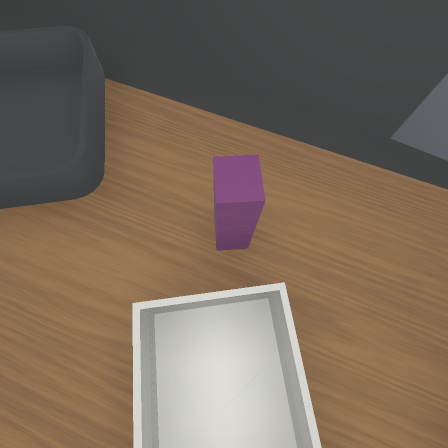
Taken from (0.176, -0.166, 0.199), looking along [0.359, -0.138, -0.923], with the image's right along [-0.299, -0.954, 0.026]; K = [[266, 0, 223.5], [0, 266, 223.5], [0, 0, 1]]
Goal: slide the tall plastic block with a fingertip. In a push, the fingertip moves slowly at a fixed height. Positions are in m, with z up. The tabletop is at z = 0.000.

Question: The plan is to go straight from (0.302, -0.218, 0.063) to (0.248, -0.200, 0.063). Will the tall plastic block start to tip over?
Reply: Yes
